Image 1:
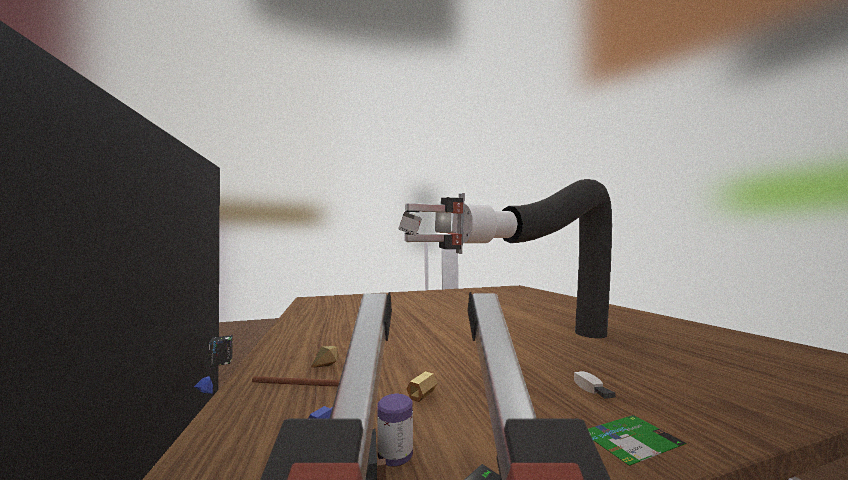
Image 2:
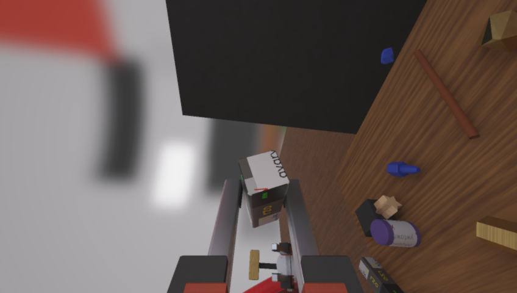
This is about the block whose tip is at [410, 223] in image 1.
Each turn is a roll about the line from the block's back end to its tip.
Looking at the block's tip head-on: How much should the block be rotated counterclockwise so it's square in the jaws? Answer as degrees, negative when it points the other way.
18
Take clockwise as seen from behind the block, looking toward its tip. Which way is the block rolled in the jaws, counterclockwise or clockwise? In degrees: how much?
counterclockwise, 18°
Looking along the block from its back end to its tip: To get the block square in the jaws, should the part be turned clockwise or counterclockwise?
clockwise
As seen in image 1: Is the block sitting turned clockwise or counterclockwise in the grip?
clockwise
